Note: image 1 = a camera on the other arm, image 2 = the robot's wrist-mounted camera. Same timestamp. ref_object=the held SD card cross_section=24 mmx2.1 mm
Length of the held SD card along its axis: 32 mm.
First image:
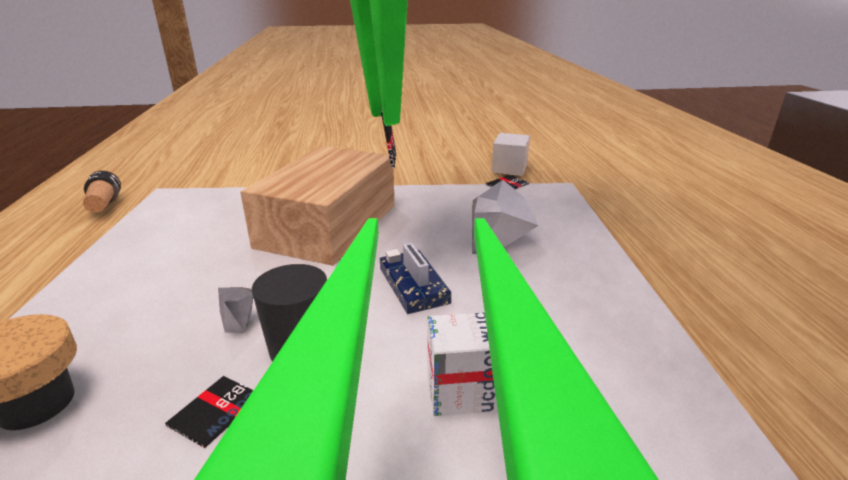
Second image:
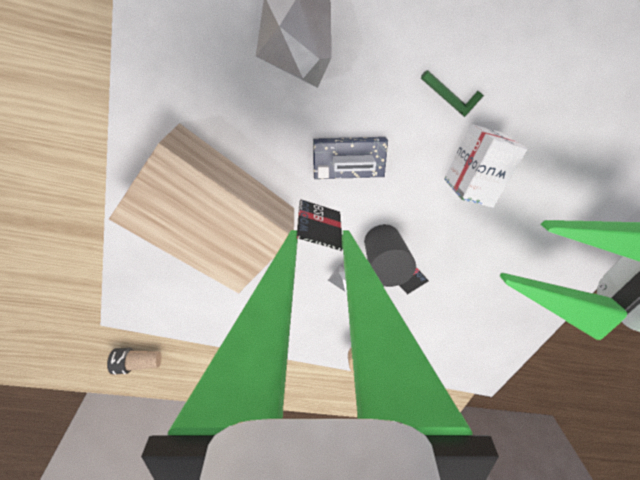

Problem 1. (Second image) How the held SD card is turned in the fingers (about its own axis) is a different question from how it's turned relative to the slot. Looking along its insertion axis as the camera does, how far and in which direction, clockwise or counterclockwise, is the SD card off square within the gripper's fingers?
It's 21° clockwise off square in the fingers.

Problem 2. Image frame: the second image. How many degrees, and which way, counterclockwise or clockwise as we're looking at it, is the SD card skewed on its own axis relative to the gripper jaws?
21 degrees clockwise

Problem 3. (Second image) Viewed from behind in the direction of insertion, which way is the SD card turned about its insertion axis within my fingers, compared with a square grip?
Clockwise

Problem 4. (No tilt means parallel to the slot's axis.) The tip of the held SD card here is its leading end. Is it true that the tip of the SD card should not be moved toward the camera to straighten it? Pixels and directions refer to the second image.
Yes

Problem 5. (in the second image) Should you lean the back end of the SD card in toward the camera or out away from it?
toward

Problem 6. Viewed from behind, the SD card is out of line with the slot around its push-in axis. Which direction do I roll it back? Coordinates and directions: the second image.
Counterclockwise

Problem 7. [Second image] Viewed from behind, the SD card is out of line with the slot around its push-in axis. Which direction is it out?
Clockwise

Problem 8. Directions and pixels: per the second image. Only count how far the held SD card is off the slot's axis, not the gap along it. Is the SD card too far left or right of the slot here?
left

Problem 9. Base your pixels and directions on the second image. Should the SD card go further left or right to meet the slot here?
right

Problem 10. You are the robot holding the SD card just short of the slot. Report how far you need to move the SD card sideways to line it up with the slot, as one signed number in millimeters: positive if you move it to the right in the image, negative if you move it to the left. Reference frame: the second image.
+26.5 mm

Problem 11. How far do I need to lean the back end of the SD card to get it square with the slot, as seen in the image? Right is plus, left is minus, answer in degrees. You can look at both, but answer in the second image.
5°
